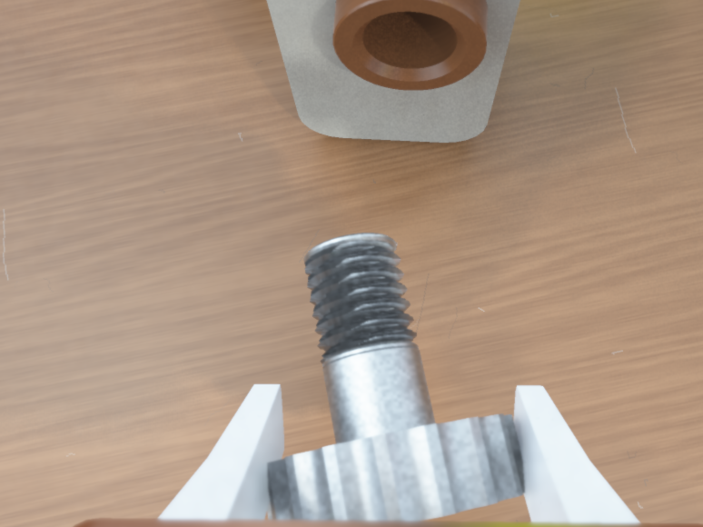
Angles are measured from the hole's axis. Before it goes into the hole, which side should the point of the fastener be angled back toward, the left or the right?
It should be angled back toward the right.
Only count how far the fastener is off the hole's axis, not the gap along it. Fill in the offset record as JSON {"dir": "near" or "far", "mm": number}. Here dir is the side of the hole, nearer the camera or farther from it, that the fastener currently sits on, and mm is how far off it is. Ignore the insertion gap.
{"dir": "far", "mm": 4.8}
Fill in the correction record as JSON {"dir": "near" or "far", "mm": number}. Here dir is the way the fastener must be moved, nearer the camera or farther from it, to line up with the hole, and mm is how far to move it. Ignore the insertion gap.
{"dir": "near", "mm": 4.8}
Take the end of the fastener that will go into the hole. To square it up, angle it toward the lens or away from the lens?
Toward the lens
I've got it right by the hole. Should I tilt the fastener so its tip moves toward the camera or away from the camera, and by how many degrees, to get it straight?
Tip toward the camera, 1.8°
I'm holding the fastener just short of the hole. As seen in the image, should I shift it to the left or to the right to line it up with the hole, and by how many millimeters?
To the right, 9.7 mm
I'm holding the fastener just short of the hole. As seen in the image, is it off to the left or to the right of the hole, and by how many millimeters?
To the left, 9.7 mm
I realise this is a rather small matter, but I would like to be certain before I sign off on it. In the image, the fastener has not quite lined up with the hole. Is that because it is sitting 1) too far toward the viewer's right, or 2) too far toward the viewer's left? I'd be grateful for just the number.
2
